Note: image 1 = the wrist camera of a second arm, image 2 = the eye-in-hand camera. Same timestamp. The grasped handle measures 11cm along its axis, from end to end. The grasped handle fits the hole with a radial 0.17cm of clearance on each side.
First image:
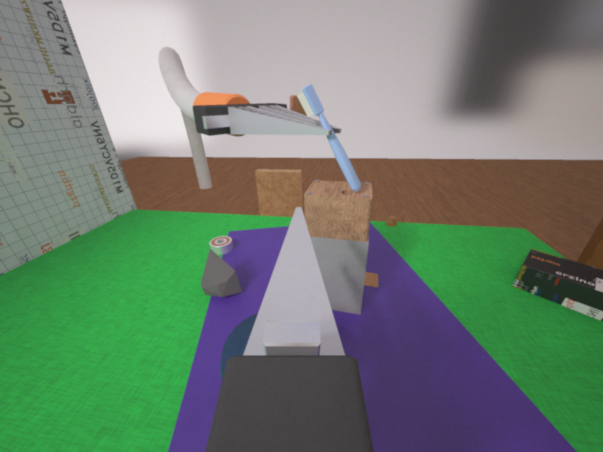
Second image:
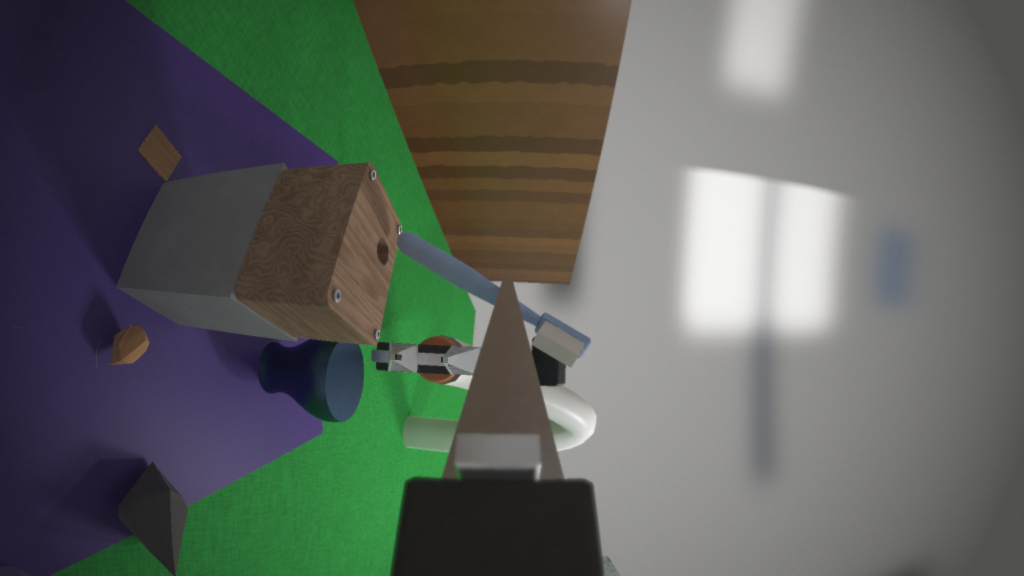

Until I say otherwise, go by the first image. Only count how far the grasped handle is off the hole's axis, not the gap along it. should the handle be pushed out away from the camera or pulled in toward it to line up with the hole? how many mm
pushed out away from the camera, 5.8 mm

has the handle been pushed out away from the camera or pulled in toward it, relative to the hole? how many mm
pulled in toward the camera, 5.8 mm

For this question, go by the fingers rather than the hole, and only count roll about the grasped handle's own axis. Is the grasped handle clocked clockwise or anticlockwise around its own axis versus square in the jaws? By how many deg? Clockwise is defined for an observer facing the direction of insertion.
3° clockwise

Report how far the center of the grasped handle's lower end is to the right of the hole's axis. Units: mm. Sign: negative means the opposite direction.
11.0

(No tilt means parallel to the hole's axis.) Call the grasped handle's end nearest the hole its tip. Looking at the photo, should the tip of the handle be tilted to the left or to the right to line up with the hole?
To the left.

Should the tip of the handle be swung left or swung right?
It should be swung left.

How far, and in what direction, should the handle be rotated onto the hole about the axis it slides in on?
29 degrees counterclockwise

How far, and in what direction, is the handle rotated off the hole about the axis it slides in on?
29 degrees clockwise
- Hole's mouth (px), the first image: [347, 192]
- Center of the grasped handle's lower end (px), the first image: [357, 189]
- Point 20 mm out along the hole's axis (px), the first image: [348, 174]
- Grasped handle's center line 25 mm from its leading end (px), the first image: [347, 169]
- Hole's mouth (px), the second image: [383, 251]
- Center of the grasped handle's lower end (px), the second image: [400, 238]
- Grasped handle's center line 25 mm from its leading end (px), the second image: [437, 261]
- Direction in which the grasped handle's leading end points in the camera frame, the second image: [-0.85, -0.50, 0.19]
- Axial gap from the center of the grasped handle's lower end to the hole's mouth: 5.4 mm
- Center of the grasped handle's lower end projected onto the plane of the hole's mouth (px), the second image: [390, 238]
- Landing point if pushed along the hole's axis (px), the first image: [357, 194]
